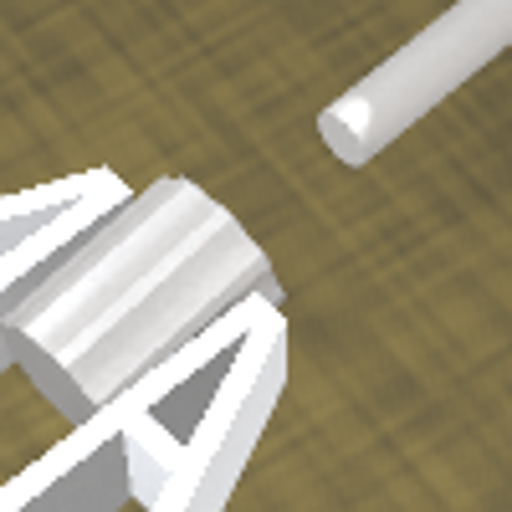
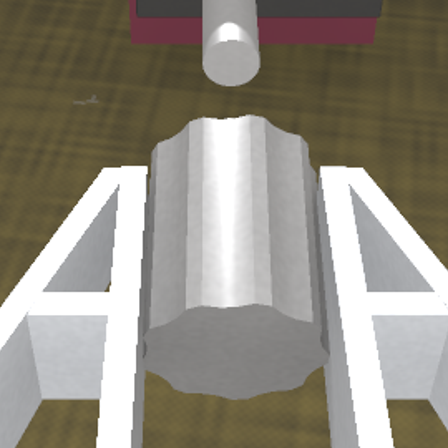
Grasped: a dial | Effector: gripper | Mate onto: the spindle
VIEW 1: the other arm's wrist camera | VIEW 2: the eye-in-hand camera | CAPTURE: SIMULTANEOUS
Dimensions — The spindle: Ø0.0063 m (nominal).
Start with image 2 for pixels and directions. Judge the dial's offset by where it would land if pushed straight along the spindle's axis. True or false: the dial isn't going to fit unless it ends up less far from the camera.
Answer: True

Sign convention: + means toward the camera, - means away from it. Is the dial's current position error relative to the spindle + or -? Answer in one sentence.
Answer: The error is -.

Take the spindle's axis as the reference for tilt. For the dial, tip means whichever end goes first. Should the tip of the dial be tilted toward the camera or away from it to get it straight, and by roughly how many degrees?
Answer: Away from the camera, 7.0°

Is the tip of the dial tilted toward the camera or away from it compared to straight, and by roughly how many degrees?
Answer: Toward the camera, 7.0°
